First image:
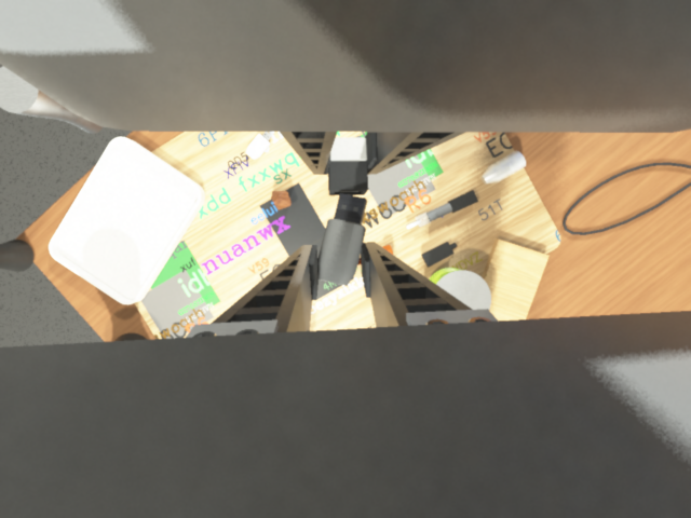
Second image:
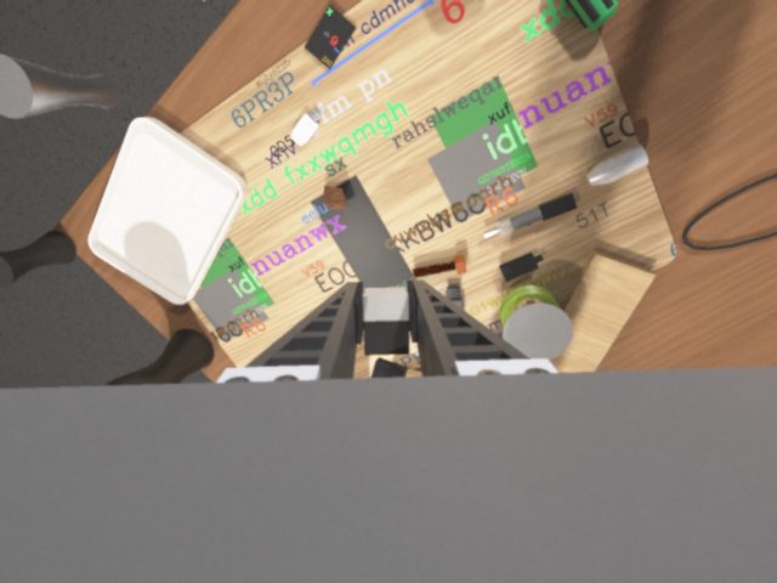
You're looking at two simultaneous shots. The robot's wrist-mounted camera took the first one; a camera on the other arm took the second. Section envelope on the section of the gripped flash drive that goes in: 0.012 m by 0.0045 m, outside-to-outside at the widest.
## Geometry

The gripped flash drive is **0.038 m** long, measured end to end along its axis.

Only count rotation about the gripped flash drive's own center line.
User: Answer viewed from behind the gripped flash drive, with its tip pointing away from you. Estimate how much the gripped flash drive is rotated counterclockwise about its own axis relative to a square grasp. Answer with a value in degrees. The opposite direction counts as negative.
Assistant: 12.2
